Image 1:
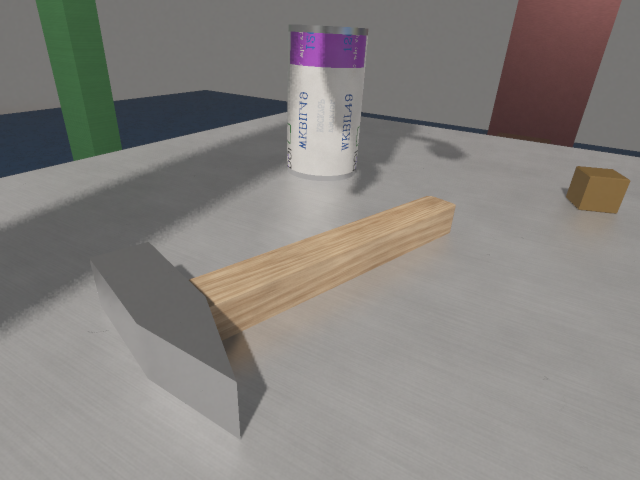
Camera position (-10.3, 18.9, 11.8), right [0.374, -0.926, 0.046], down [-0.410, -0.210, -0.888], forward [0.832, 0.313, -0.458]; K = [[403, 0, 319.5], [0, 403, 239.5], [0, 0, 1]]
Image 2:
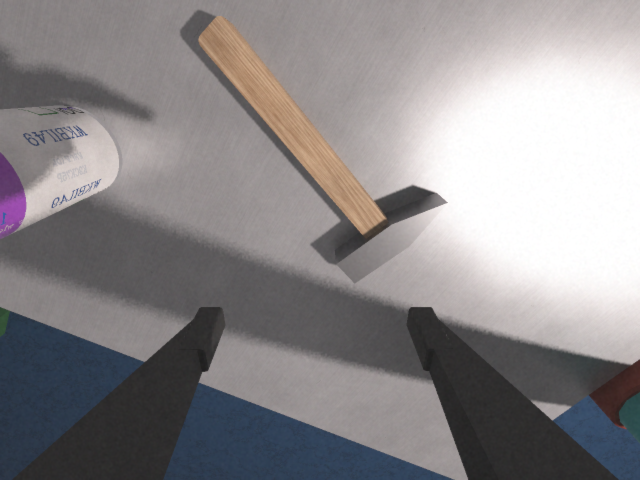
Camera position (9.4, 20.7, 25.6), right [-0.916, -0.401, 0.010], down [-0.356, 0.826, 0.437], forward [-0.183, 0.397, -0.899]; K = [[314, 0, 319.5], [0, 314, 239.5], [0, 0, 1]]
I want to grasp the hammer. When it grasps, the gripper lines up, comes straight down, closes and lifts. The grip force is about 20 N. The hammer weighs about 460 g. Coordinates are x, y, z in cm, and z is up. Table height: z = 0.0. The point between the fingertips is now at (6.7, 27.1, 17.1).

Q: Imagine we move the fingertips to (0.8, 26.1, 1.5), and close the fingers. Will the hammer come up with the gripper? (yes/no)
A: no
